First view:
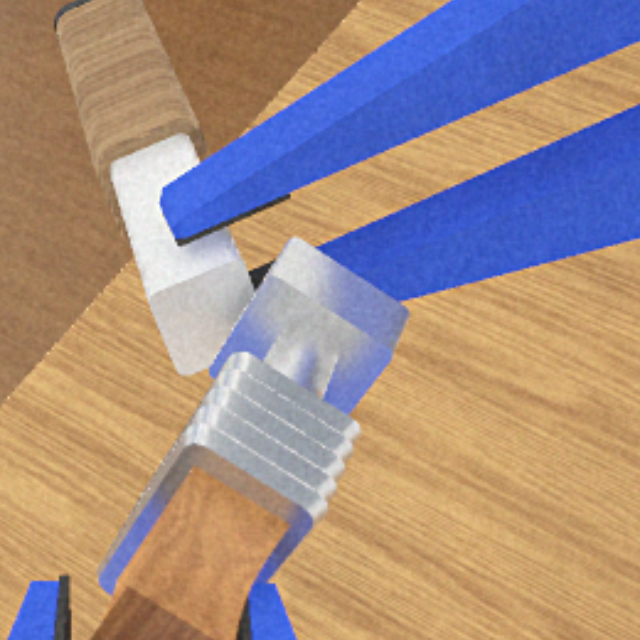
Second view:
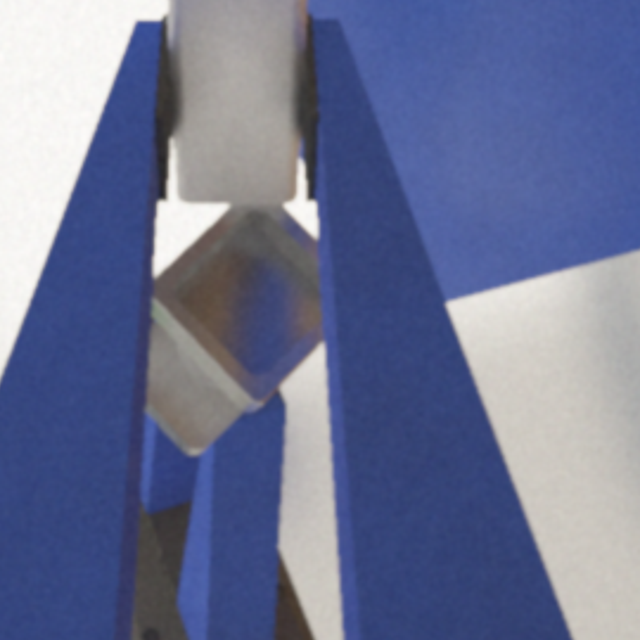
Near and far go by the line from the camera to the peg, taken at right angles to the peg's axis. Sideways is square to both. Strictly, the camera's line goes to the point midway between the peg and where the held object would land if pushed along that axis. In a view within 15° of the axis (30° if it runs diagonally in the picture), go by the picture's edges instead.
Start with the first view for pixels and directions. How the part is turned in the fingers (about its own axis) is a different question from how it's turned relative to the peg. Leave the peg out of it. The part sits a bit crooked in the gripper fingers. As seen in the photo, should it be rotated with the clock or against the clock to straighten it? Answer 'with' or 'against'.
against

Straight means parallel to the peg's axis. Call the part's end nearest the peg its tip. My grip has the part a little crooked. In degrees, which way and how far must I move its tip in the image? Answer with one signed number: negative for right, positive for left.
28°

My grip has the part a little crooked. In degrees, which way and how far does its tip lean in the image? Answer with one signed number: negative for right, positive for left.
-28°

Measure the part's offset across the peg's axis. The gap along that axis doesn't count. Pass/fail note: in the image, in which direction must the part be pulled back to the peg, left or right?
Left

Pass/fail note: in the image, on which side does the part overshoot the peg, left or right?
Right

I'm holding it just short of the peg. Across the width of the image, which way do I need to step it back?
To the left.
